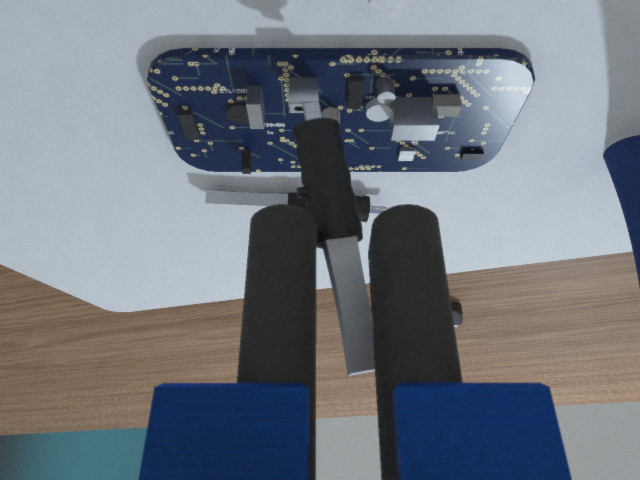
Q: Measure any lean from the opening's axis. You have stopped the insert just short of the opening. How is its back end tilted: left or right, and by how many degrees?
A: Right, 11°
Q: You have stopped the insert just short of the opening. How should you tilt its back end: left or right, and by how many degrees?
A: Left, 11°
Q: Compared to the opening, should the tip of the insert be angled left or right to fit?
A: Right.
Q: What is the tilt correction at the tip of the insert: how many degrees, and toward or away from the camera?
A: 6° away from the camera
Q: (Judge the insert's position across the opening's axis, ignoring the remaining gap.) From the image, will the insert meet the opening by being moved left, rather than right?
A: Yes
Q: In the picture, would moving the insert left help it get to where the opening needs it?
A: Yes
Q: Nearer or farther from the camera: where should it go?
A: farther
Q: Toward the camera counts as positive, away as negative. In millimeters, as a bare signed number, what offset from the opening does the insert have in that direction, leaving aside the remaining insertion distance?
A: 3.1
